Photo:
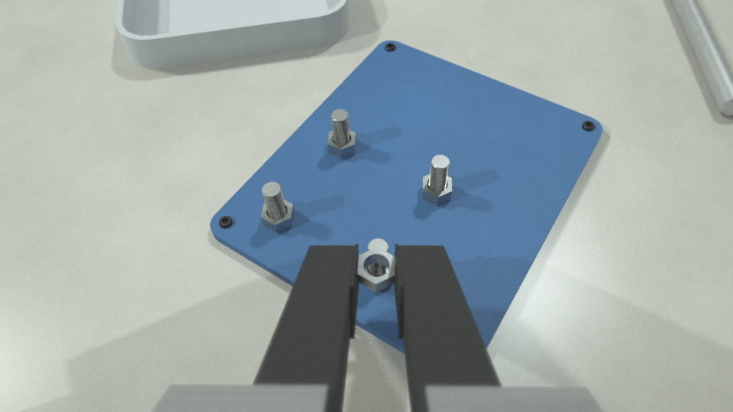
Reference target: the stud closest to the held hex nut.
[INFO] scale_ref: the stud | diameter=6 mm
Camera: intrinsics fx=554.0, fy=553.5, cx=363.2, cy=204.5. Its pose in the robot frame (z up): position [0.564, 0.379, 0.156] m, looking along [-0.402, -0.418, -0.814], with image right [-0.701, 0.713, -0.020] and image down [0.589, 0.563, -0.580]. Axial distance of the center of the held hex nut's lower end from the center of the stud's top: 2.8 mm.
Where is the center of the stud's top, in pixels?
(378, 246)
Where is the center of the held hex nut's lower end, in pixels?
(376, 274)
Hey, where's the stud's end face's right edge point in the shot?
(388, 246)
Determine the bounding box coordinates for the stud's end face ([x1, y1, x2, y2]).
[368, 237, 388, 255]
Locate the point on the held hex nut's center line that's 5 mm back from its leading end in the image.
(376, 265)
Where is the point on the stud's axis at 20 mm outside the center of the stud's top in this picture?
(378, 205)
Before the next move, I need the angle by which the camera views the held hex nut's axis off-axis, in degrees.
28°
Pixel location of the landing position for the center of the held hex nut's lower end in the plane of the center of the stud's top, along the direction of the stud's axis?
(376, 279)
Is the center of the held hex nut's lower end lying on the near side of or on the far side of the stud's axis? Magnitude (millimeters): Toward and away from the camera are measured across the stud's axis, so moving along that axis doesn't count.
near side, 10.4 mm
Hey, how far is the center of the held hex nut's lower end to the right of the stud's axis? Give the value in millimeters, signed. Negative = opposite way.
-0.4
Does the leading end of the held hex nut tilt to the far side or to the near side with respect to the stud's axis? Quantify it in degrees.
0°
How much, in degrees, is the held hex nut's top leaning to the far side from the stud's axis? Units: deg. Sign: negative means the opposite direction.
0
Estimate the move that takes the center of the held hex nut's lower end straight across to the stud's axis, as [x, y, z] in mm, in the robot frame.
[-7.9, -6.9, 0.0]
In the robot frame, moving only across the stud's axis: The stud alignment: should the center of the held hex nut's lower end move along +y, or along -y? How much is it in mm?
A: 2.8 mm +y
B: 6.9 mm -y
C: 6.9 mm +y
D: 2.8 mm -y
B
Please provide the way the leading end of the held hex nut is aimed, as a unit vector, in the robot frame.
[0.00, 0.00, -1.00]
